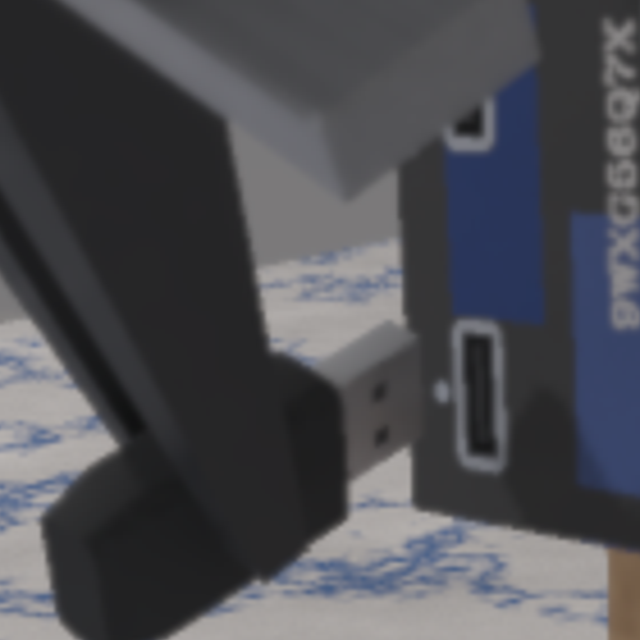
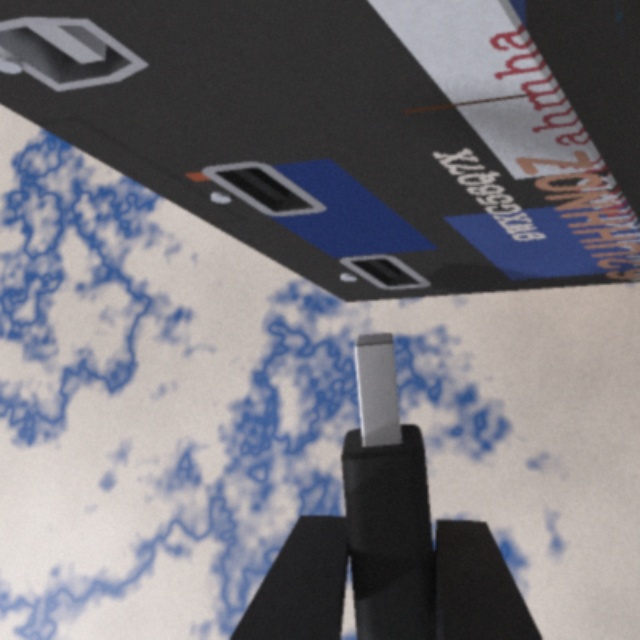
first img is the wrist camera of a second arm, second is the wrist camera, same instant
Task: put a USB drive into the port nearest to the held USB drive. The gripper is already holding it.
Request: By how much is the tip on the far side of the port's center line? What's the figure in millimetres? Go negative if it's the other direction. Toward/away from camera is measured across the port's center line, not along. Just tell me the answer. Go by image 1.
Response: -0.6
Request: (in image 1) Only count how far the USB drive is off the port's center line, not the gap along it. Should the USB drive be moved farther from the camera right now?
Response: Yes
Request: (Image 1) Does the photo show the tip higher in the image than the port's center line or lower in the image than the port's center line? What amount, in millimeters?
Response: Higher, 3.1 mm
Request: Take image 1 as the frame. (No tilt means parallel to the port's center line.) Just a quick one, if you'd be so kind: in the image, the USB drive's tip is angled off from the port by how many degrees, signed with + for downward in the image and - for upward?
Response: -19°
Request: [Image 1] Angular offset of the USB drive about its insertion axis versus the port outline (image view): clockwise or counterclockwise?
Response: clockwise
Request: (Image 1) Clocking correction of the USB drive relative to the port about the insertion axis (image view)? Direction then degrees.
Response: CCW 23 deg
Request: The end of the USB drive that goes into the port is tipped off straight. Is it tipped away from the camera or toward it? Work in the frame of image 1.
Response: toward
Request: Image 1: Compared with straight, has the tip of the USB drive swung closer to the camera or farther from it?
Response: closer
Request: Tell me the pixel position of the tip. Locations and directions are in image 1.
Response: (407, 377)
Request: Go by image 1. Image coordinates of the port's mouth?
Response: (479, 395)
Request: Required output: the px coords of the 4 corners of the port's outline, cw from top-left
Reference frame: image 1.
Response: (461, 330), (493, 334), (498, 460), (466, 455)
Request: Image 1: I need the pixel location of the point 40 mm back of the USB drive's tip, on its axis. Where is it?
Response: (84, 581)
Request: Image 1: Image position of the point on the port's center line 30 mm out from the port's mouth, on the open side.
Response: (231, 443)
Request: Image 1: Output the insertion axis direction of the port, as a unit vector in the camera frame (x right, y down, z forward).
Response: [0.80, -0.22, 0.55]
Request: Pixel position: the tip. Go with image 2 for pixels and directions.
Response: (374, 338)
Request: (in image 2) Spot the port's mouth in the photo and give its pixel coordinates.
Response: (387, 272)
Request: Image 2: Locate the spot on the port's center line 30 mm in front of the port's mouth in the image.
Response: (377, 520)
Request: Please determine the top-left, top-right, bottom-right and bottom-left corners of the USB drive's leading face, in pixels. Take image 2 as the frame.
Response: (356, 335), (392, 332), (393, 341), (353, 344)
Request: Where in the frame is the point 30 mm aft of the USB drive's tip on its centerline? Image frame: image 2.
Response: (395, 586)
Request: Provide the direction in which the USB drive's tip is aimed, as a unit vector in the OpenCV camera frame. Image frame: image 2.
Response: [-0.09, -1.00, -0.02]
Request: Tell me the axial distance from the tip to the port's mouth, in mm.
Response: 9.0 mm
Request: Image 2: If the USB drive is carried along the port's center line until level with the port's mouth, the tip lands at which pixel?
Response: (377, 266)
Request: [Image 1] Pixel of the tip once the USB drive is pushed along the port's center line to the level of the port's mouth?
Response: (478, 364)
